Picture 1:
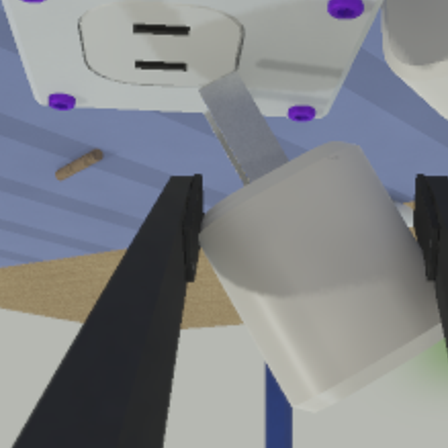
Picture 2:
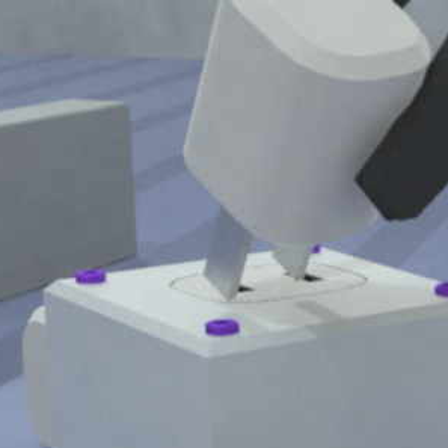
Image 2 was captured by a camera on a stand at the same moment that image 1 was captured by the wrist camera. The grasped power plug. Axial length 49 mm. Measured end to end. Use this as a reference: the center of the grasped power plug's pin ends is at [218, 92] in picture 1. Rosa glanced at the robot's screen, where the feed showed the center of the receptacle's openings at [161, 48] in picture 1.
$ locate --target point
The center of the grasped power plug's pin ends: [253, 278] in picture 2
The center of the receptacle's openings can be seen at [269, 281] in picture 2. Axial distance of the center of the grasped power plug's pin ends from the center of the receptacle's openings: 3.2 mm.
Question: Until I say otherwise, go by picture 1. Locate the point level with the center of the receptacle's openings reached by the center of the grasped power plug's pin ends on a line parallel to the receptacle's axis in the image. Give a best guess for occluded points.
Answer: [219, 73]
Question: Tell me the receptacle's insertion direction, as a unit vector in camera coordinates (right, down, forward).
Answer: [0.00, -0.94, 0.33]
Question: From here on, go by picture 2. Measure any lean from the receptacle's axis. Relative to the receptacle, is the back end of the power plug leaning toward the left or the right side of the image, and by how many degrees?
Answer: Toward the right side, 14 degrees
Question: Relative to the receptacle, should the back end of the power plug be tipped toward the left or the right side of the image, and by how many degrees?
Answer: Toward the left side, 14 degrees
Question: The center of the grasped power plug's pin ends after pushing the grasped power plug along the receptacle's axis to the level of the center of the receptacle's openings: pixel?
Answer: [254, 299]
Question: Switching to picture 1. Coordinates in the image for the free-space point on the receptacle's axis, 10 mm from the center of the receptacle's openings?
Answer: [157, 112]
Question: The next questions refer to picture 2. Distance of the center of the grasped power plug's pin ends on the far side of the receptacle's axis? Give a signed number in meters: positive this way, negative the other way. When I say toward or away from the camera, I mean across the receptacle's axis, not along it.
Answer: -0.0120
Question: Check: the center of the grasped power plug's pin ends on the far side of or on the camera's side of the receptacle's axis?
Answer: camera's side
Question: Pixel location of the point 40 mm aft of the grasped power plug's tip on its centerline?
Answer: [317, 57]
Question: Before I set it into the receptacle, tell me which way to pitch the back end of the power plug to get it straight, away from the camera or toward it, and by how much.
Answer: Away from the camera by 27°
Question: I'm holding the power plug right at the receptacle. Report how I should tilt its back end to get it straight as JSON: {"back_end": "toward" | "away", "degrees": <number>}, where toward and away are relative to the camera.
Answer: {"back_end": "away", "degrees": 27}
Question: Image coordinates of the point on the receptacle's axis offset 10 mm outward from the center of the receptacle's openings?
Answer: [267, 219]
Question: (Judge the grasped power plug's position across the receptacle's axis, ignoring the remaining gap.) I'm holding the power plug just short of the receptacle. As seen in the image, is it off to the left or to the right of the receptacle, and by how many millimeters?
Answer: To the left, 2.5 mm
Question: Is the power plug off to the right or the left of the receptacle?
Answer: It's off to the left.
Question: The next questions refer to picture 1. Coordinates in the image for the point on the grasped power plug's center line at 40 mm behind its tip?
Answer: [351, 321]
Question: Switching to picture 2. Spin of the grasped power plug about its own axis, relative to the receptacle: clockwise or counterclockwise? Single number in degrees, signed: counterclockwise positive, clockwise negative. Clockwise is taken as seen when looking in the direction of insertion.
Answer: 8
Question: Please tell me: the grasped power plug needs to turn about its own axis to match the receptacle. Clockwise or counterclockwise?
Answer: clockwise
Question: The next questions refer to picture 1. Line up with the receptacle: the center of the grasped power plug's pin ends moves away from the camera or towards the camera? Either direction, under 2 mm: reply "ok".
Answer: towards
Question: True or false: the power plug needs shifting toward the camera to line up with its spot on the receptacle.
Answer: True
